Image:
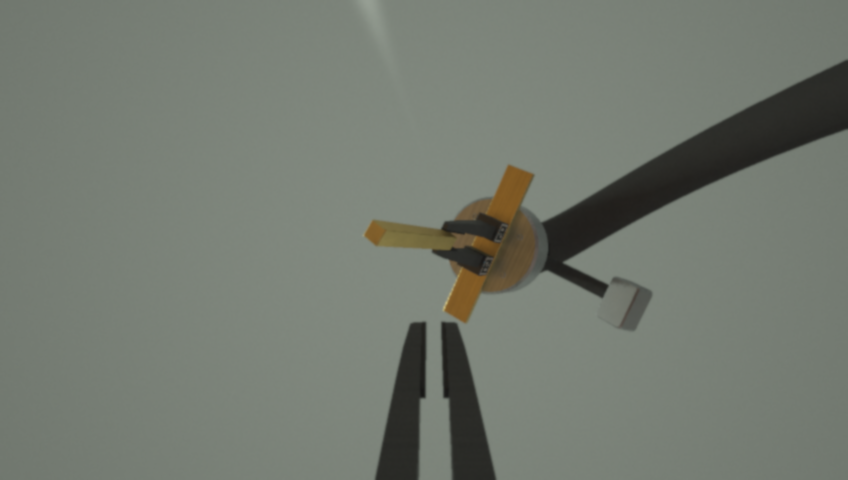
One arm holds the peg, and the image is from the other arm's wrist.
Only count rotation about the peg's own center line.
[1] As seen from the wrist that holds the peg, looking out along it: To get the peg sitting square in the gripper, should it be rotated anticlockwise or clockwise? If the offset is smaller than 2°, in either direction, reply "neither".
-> Clockwise
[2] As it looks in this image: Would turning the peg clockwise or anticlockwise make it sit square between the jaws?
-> Anticlockwise
